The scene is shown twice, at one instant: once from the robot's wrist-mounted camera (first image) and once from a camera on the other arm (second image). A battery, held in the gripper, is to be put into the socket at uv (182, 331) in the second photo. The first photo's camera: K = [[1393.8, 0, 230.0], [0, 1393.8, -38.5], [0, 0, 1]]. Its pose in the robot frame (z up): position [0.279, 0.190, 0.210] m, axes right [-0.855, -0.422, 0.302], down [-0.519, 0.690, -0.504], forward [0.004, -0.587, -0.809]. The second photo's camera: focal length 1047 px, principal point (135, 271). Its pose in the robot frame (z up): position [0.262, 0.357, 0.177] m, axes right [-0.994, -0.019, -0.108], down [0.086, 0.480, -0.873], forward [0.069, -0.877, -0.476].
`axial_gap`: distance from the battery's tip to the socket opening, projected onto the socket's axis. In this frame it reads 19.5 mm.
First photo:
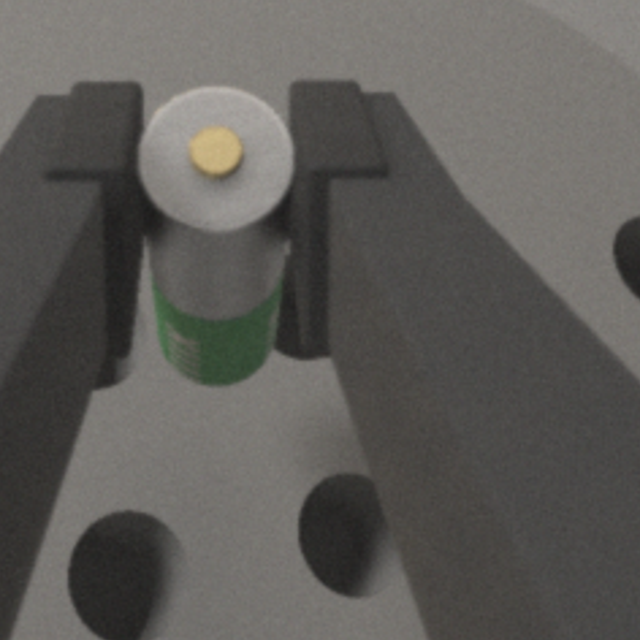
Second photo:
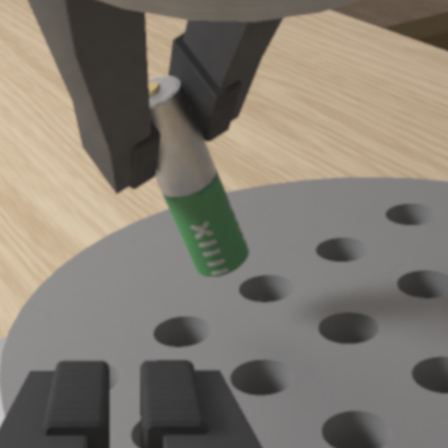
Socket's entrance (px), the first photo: (91, 331)
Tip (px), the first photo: (217, 327)
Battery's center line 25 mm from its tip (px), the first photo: (216, 254)
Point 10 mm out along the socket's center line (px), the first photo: (108, 308)
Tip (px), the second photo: (222, 259)
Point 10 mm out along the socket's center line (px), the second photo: (178, 298)
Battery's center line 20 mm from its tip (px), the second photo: (195, 197)
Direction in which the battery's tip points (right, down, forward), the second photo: [0.37, 0.75, 0.55]
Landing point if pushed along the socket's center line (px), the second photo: (227, 325)
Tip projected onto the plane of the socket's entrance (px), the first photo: (173, 371)
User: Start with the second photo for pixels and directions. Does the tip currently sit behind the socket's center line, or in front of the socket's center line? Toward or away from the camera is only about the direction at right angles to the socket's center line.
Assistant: Behind
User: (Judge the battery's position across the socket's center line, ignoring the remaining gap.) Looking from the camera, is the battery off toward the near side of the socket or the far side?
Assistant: Far side
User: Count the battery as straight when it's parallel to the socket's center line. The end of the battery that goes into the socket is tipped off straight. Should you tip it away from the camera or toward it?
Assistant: toward
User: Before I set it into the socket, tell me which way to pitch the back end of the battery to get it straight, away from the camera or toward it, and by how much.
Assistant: Away from the camera by 7°
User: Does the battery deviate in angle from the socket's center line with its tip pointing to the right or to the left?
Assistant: Right
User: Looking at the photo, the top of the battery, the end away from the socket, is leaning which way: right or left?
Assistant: left
